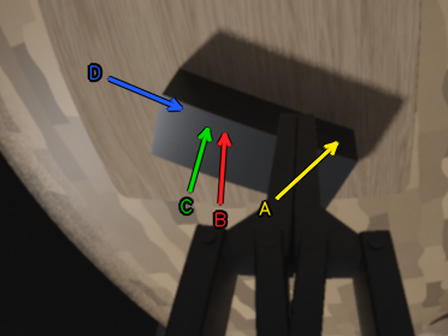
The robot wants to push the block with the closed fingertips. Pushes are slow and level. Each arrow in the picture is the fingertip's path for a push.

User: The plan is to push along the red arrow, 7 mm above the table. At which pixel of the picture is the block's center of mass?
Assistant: (253, 144)

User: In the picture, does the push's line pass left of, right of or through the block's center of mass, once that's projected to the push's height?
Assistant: Left of it

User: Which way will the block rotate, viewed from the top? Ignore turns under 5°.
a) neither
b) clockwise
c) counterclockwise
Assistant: b
